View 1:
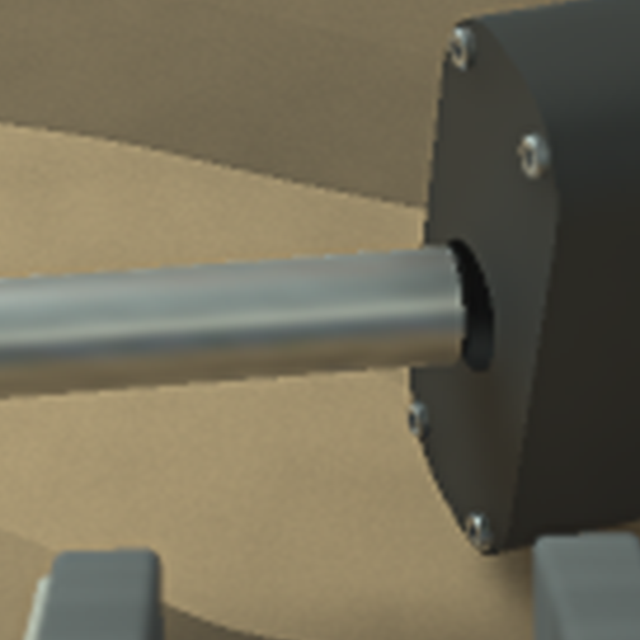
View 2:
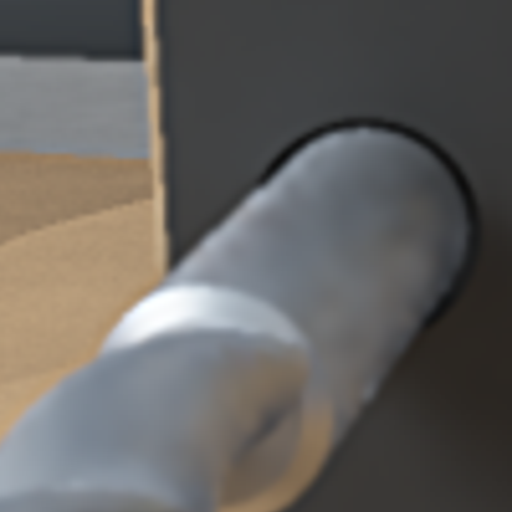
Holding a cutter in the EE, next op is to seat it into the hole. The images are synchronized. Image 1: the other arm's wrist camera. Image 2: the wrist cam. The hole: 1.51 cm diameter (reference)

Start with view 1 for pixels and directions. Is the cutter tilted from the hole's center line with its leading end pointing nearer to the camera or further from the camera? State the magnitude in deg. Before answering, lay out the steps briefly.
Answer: If it were straight, the cutter would be seen about 70° from end-on
It's seen about 77° from end-on
Its tail end leans 77 - 70 = 7° further from the camera, so its leading end points nearer to the camera
Answer: nearer, 7°
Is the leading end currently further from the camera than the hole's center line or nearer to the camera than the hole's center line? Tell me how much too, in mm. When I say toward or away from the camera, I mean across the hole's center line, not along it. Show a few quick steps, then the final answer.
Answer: Leading end at (460, 304), hole at (467, 305)
Gap along the axis ≈ 1.1 mm
Pushed straight in, it lands at (469, 302)
Its miss has a component of 2.9 px nearer to the camera
Scale that way ≈ 3.18 px/mm
Offset = 2.9 / 3.18 = 0.9 mm
Answer: nearer, 0.9 mm
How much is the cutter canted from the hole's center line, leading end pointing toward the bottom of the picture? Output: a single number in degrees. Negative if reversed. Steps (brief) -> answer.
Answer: Leading end at (460, 304)
30 mm back along its center line: (189, 324)
If it were straight, that would be at (201, 358)
The difference has a component of 35.6 px toward the top of the picture
At about 9.33 px/mm, that's 35.6 / 9.33 = 3.8 mm
Its tail end leans asin(3.8 / 30) = 7° that way, so its leading end points toward the bottom of the picture
Answer: 7
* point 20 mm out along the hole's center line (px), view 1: (297, 341)
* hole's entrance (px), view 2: (363, 233)
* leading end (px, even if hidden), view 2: (370, 222)
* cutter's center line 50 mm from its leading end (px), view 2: (219, 396)
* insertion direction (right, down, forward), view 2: [0.18, -0.17, 0.97]
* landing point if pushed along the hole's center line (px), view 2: (369, 219)
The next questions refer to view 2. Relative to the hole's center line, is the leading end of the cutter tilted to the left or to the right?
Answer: right
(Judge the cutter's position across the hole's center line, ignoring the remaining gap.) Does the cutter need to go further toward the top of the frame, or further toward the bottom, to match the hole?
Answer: Further toward the bottom
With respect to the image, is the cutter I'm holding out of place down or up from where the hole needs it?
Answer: up
